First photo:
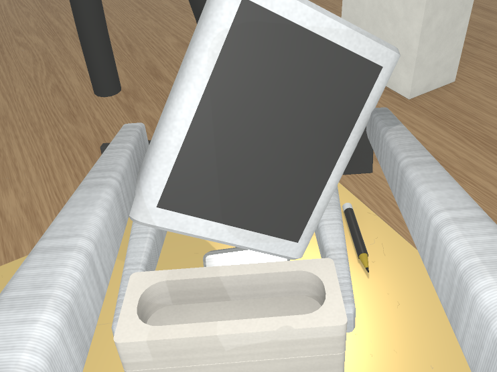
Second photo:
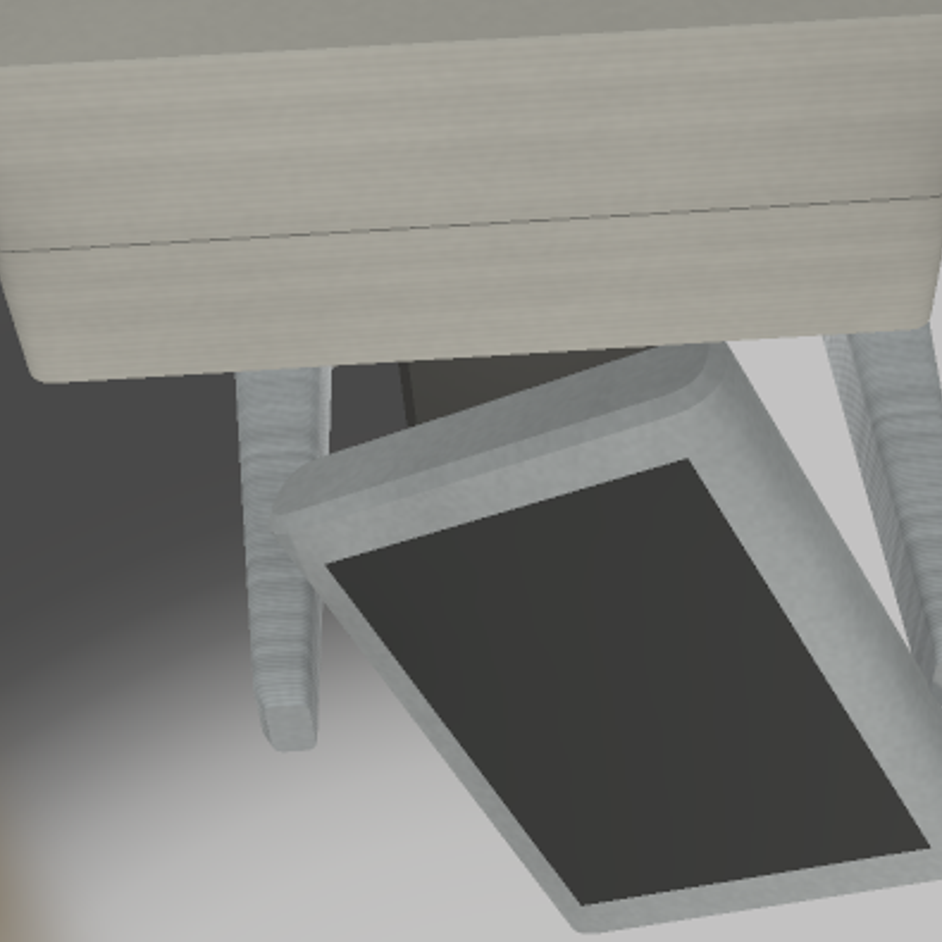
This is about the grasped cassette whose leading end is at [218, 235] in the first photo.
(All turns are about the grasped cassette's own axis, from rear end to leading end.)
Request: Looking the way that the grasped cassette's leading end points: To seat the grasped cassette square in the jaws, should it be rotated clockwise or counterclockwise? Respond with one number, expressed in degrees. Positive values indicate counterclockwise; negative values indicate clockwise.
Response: -18.7
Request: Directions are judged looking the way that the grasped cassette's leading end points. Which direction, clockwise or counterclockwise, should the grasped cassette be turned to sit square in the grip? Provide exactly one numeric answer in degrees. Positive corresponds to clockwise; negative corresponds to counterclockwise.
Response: 18.7
